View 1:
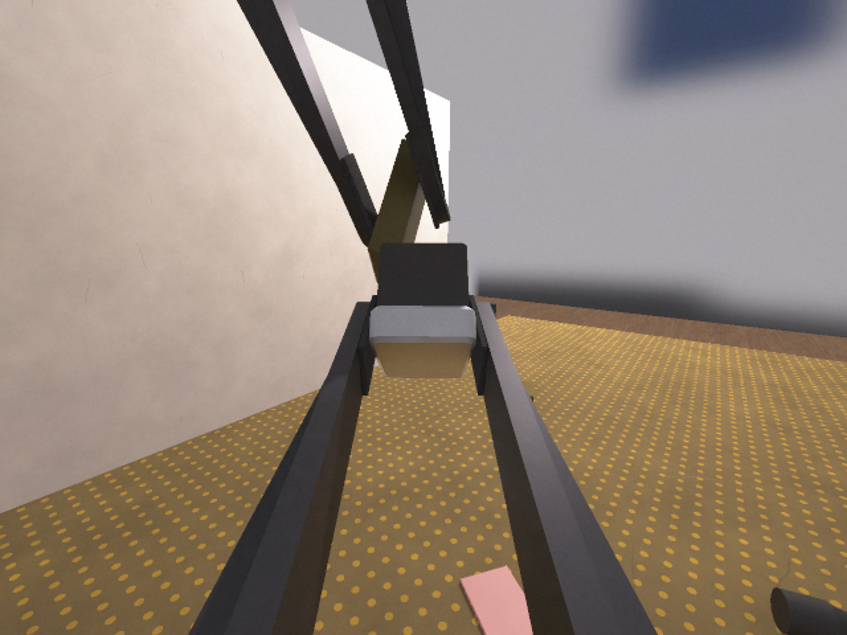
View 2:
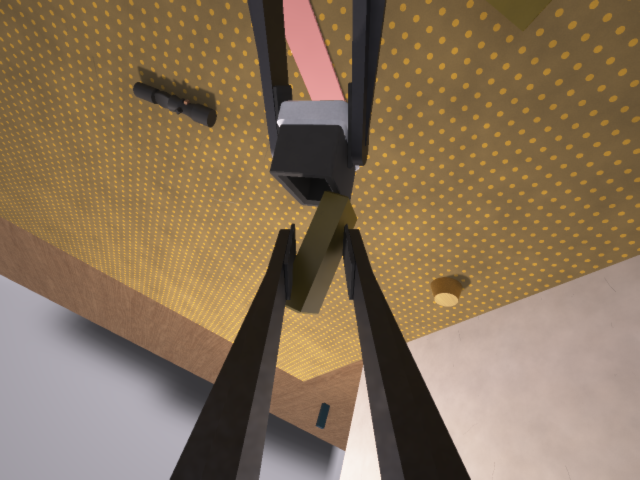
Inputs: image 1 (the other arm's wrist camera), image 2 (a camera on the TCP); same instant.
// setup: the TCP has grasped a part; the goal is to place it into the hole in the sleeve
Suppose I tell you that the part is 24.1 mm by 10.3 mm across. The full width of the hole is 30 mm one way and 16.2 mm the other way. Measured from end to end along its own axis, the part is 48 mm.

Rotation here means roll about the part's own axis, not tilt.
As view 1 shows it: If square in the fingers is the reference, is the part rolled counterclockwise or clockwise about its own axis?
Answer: clockwise
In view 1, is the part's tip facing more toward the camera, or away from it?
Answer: toward
